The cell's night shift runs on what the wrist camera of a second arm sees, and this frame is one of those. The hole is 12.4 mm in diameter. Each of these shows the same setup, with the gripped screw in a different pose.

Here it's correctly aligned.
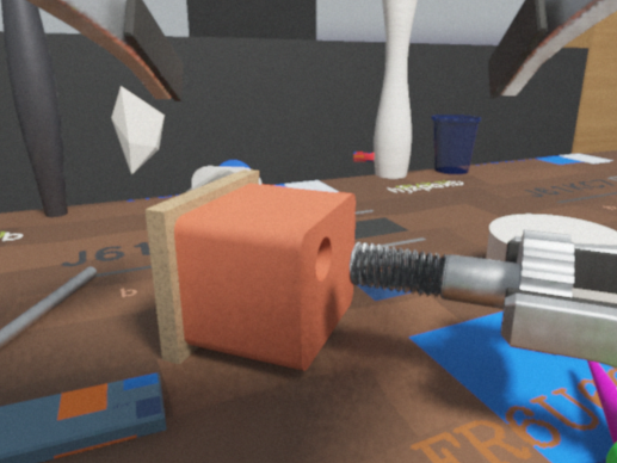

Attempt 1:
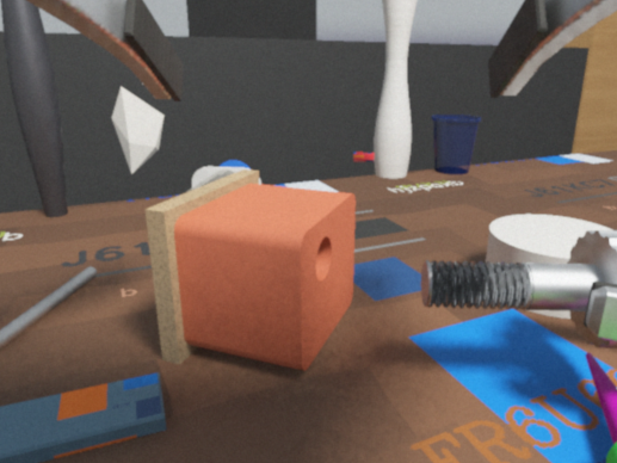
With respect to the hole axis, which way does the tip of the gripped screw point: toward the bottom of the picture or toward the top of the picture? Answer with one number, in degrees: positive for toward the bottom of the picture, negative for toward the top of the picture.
+7

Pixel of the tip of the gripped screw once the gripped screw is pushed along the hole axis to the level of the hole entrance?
(316, 266)

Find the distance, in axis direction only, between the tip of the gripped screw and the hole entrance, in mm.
28.7

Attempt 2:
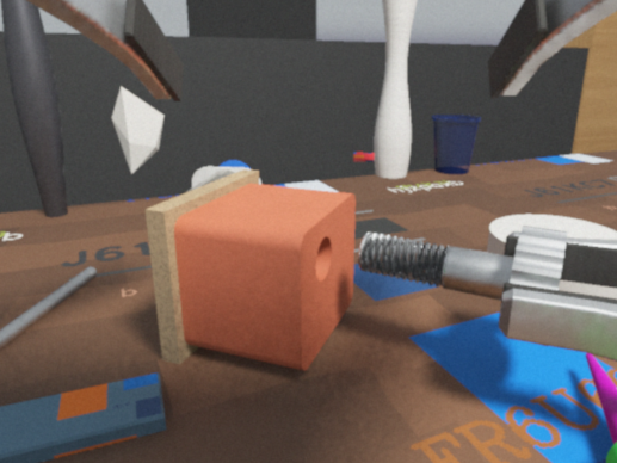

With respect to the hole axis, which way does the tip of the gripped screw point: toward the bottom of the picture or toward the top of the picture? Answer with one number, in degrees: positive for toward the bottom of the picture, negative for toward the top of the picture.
-3

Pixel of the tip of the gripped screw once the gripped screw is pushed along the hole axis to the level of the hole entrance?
(337, 247)

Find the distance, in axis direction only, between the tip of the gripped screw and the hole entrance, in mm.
8.7

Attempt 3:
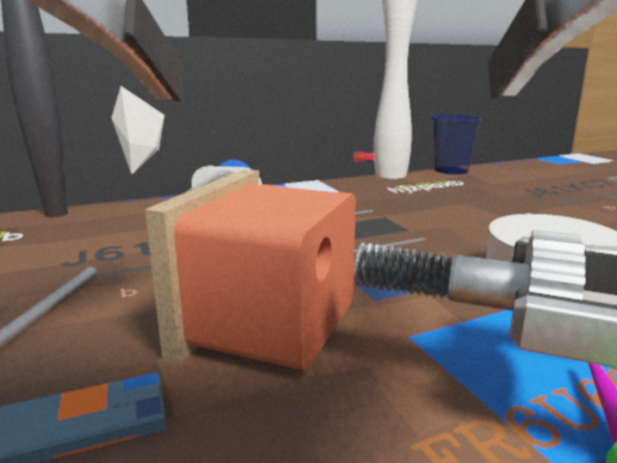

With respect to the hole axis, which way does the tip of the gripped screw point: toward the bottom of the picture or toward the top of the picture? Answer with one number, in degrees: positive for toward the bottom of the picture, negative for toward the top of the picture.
0

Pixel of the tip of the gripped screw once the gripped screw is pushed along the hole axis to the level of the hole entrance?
(322, 258)

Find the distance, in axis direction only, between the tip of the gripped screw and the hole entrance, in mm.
10.7

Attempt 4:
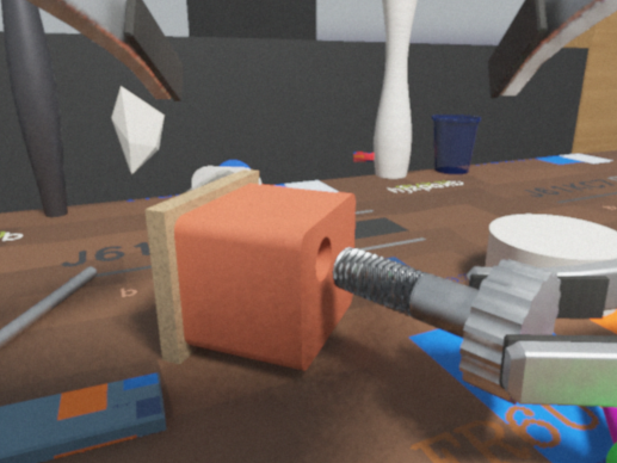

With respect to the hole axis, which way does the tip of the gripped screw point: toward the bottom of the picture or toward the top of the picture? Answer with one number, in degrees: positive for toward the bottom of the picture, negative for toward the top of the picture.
-9

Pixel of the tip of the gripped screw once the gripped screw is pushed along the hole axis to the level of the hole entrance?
(323, 264)

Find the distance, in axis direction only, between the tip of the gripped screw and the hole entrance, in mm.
6.1

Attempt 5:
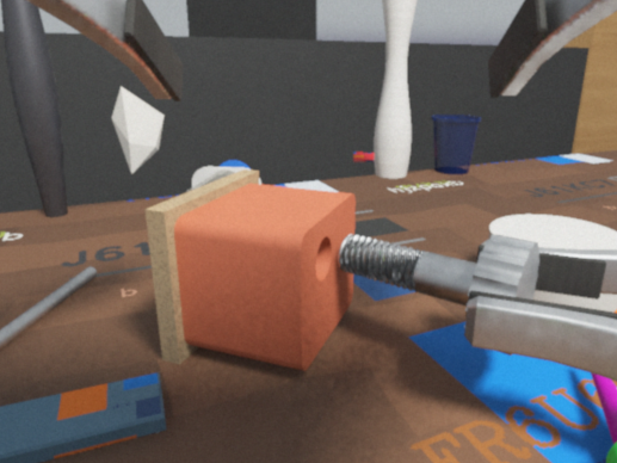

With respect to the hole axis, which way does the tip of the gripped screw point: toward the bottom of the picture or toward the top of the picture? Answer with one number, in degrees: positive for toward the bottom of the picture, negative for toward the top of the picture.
-6

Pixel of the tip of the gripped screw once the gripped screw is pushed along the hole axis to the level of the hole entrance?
(339, 251)

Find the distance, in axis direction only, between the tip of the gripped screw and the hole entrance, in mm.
2.4
